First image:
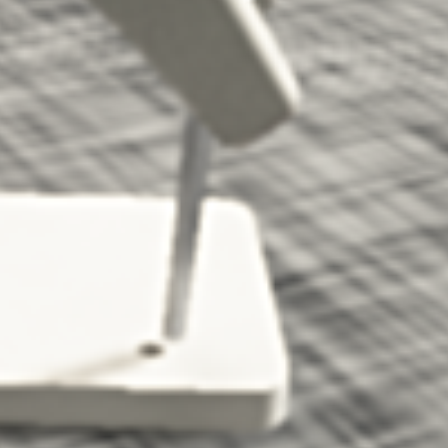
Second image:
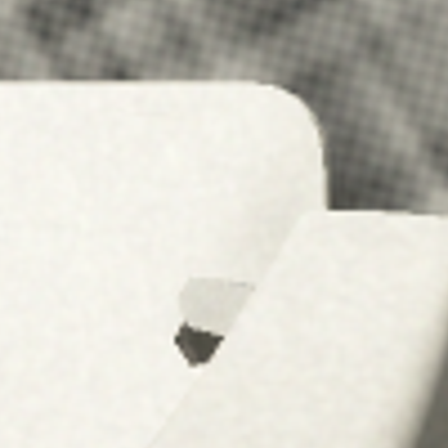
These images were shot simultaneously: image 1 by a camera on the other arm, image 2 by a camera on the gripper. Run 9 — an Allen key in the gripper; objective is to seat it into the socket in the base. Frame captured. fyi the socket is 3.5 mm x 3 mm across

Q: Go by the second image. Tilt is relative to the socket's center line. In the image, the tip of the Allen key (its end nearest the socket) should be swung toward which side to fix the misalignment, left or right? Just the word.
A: right
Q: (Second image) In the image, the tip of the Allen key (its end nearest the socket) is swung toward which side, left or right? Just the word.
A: left
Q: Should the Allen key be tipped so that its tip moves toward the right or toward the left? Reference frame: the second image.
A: Its tip should move toward the right.
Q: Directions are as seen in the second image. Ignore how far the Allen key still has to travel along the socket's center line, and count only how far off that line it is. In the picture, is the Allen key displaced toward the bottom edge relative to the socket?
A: No
